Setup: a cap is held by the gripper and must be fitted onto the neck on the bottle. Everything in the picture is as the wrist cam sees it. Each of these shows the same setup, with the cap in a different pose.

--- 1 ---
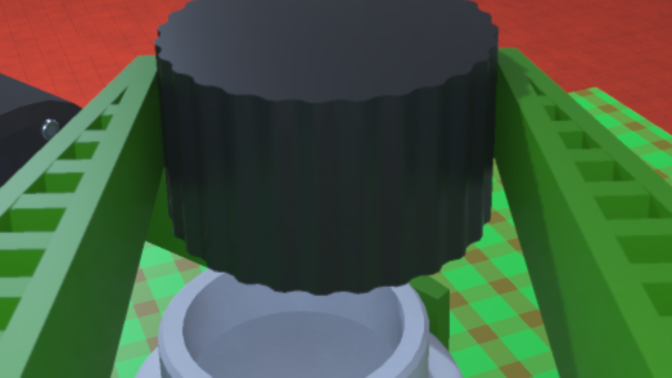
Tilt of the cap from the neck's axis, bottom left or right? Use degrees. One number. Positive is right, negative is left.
0

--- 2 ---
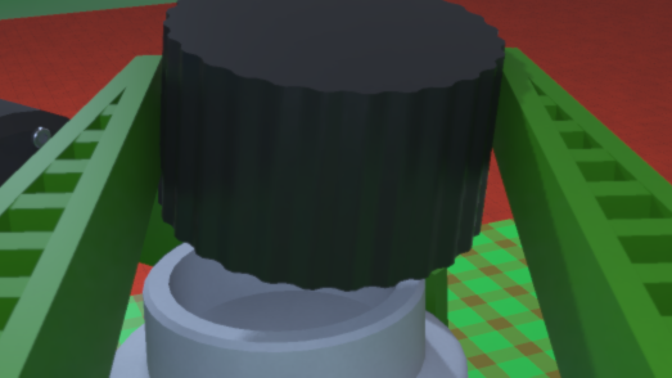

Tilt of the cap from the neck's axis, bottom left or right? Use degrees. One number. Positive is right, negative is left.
-5

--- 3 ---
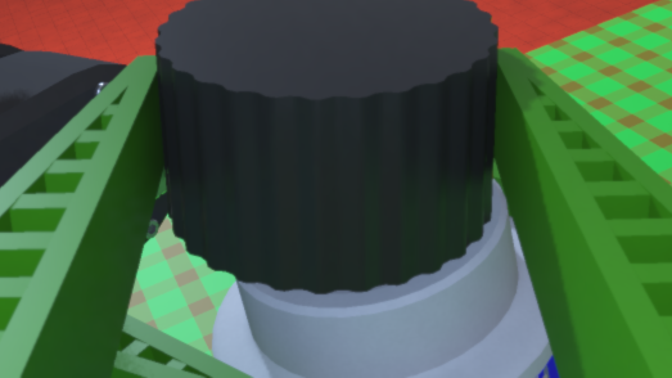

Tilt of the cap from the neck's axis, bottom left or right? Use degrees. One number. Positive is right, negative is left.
-11

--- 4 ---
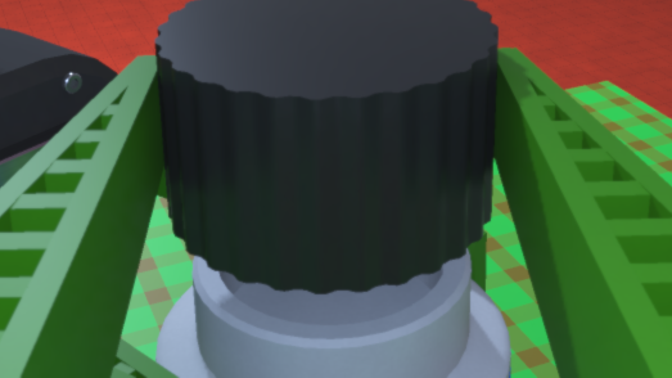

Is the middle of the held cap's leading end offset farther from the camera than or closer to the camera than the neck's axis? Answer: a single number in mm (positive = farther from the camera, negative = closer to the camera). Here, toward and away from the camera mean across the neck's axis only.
0

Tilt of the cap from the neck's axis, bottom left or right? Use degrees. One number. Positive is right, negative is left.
0

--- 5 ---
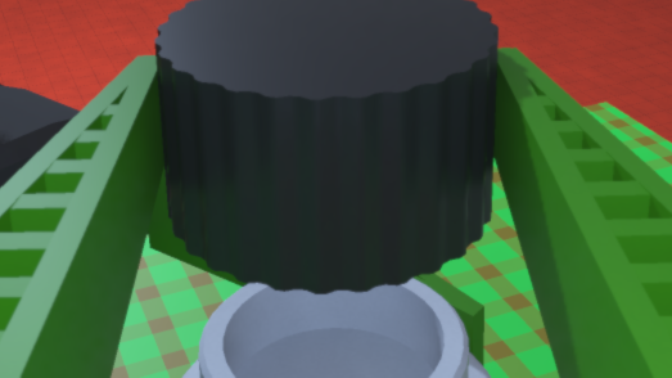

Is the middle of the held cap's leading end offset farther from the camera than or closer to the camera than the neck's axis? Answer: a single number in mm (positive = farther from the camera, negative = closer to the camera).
0

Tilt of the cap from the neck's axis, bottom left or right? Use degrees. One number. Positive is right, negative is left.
0

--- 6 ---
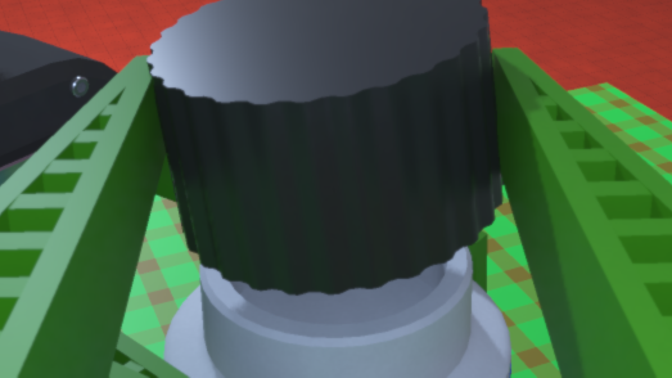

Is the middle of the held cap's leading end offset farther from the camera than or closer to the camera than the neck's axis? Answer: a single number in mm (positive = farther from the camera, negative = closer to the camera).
-3

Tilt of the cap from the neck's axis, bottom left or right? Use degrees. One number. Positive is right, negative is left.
+7

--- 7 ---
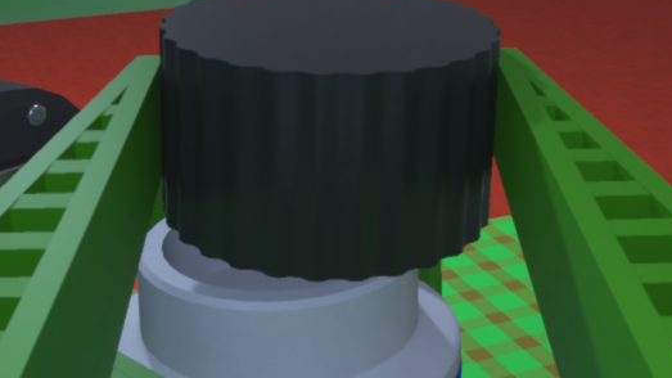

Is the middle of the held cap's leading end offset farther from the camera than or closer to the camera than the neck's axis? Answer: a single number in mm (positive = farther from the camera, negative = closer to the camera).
-3

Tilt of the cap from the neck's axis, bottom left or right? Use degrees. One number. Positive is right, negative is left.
-2
